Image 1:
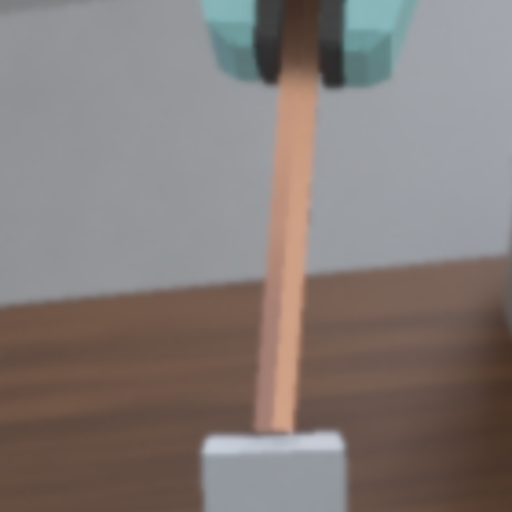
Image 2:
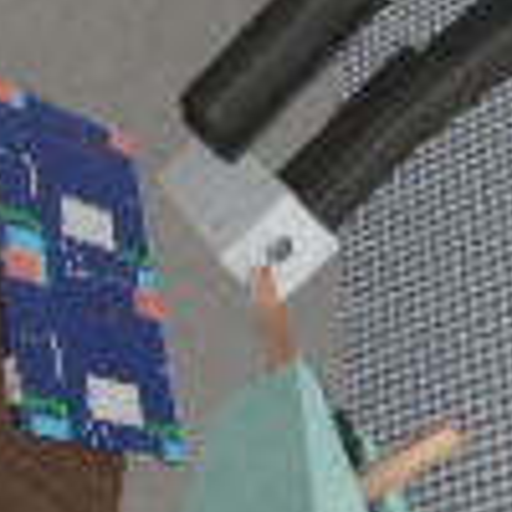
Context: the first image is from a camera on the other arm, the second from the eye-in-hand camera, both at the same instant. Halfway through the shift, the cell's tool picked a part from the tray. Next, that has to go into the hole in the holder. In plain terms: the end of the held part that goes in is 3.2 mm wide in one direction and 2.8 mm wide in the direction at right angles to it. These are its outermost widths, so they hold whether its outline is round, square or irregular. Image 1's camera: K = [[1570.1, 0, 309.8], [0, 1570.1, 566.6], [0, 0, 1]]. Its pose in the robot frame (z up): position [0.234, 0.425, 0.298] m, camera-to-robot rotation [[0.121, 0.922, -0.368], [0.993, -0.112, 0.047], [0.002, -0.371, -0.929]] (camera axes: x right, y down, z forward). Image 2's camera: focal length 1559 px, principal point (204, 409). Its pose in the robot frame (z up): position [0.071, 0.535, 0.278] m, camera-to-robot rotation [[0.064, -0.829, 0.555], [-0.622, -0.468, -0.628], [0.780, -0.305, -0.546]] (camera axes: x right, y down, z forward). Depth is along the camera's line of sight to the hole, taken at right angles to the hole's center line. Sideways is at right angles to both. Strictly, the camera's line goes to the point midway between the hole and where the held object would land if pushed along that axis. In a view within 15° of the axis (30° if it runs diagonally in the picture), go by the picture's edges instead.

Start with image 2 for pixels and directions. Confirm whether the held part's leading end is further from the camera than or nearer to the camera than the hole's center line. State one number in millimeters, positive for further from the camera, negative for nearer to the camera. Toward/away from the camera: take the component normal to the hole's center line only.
0.2
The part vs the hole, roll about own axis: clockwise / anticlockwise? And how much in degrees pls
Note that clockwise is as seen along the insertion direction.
Hard to tell from this view: somewhere between 28 deg clockwise and 13 deg anticlockwise. A closer look or another angle would help.
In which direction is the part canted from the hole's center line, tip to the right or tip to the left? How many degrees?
13 deg right
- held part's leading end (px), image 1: (273, 432)
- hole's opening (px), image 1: (273, 443)
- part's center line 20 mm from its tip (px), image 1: (292, 170)
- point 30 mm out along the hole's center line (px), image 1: (257, 13)
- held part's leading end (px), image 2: (259, 274)
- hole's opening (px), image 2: (280, 252)
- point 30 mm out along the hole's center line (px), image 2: (393, 383)
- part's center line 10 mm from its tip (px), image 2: (270, 322)
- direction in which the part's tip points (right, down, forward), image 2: [-0.08, -0.58, 0.81]
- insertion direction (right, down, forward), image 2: [-0.32, -0.50, 0.80]
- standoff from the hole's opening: 0.4 mm
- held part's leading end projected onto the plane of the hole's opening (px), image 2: (258, 272)
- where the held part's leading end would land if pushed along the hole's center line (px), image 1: (274, 438)
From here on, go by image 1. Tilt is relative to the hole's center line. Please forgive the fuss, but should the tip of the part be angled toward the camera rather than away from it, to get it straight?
No
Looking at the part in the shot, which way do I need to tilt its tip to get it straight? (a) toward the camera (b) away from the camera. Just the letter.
b
